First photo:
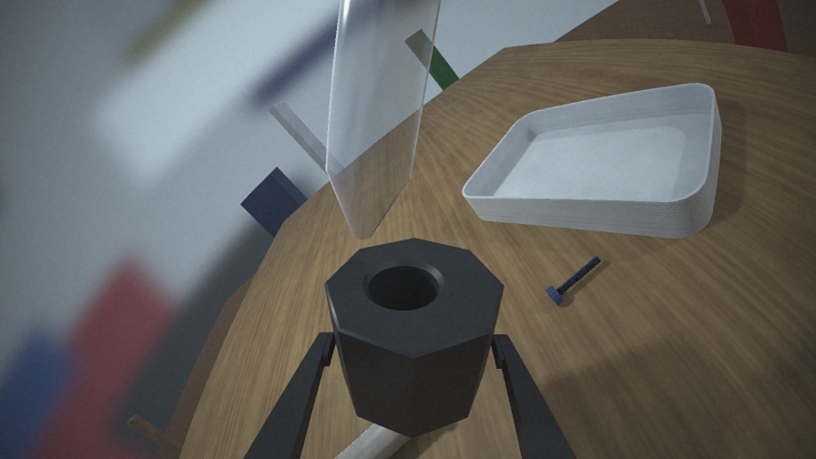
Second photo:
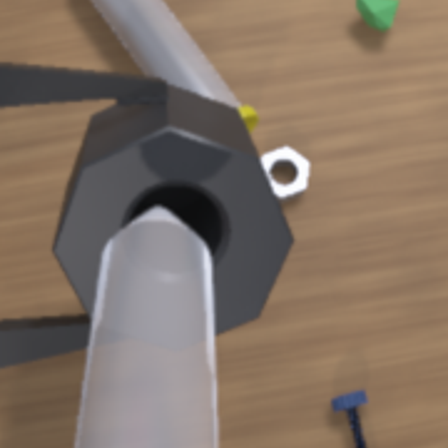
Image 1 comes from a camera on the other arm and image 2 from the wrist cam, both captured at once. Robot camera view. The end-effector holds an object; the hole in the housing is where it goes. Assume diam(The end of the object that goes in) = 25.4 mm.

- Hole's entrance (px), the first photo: (403, 282)
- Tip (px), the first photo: (362, 234)
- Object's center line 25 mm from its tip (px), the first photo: (369, 163)
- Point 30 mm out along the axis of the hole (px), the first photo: (403, 210)
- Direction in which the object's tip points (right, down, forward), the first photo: [-0.15, 0.83, 0.53]
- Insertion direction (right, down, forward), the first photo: [0.00, 0.87, 0.49]
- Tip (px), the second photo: (158, 218)
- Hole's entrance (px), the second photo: (175, 232)
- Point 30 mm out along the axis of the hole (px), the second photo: (179, 276)
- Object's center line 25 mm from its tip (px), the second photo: (155, 273)
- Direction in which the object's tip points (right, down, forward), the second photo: [0.06, -0.53, 0.85]
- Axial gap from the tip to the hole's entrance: 23.6 mm
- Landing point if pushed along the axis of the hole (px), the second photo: (157, 188)
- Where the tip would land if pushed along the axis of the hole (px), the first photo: (367, 289)
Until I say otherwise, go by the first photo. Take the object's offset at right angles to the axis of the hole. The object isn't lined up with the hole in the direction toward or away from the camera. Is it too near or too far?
Too near
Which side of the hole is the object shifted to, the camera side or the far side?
The camera side, 3.2 mm.
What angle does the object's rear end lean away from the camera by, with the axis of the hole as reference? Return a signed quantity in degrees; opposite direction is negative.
-4
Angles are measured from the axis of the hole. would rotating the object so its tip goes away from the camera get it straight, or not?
no
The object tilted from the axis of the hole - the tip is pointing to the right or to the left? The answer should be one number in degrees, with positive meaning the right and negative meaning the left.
-8
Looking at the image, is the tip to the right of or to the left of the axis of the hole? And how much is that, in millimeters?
13.7 mm left
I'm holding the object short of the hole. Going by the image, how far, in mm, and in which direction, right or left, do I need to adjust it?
13.7 mm, right
